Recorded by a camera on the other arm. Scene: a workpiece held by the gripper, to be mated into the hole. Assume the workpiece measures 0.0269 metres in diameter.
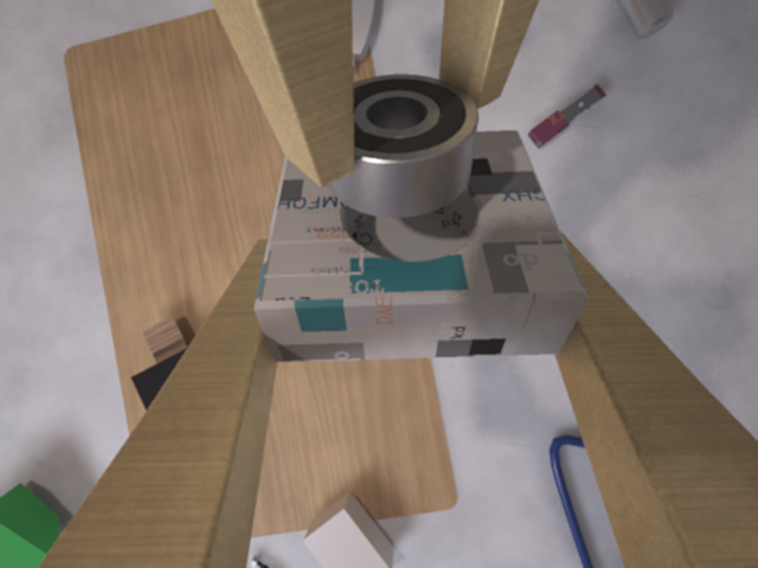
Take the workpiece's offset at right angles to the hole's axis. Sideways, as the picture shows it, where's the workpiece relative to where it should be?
Too far left
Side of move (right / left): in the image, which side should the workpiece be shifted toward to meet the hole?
Right
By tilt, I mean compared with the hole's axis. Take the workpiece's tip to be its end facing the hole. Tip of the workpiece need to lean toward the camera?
Yes
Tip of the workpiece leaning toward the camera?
No
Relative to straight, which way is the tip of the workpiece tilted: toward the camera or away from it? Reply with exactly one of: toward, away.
away
